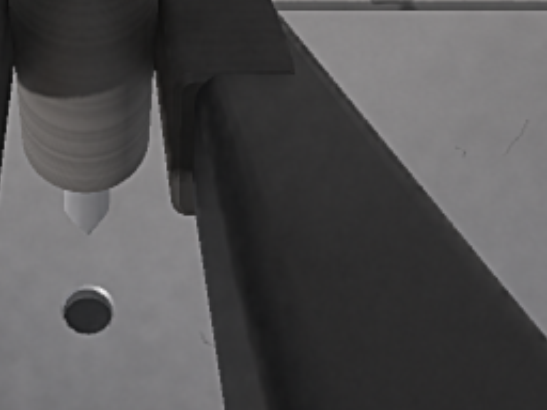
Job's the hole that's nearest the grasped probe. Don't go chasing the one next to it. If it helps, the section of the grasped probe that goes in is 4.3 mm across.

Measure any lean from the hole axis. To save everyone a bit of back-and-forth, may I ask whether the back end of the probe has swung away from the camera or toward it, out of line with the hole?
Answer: Toward
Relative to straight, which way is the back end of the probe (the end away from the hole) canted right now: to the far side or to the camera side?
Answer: Camera side
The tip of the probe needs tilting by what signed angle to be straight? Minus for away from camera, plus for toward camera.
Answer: +10°
